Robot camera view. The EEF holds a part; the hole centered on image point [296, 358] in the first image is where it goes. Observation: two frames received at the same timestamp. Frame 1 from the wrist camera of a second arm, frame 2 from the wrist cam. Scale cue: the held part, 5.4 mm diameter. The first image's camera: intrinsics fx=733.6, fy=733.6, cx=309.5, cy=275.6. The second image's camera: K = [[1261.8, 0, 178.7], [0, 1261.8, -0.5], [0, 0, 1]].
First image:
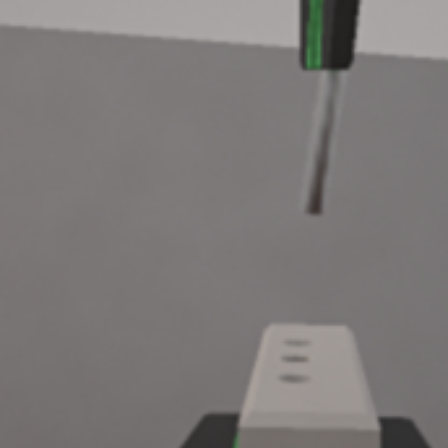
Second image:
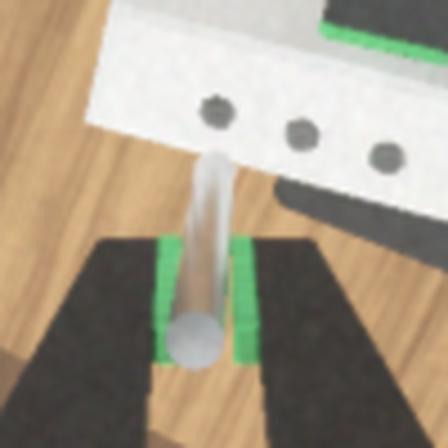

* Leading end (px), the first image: x=311, y=212
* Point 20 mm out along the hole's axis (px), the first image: x=299, y=253
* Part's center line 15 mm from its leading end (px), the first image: x=323, y=137
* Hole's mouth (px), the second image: x=301, y=135
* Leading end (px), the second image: x=214, y=169
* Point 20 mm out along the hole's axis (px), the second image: x=294, y=185
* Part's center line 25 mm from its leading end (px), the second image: x=207, y=227
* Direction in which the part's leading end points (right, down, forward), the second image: [0.06, -0.13, 0.99]
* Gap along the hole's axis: 27 mm
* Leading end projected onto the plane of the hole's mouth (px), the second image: x=234, y=104
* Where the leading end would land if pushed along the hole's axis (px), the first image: x=308, y=345
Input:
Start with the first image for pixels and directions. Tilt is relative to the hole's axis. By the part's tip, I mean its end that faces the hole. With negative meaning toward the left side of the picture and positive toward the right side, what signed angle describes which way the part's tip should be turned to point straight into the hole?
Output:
+7.7°
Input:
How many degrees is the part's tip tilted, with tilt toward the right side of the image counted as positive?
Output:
-7.7°
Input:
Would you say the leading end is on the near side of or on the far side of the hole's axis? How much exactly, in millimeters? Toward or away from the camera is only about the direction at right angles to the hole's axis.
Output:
11 mm to the far side
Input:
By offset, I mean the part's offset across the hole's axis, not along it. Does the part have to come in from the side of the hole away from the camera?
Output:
Yes
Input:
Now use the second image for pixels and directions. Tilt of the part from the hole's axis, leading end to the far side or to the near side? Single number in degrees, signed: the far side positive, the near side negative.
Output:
7.6
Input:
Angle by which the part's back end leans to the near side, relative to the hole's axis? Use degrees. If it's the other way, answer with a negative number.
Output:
7.6
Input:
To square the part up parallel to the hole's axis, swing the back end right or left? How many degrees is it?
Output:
3.5° left
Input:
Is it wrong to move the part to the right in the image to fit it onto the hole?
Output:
No
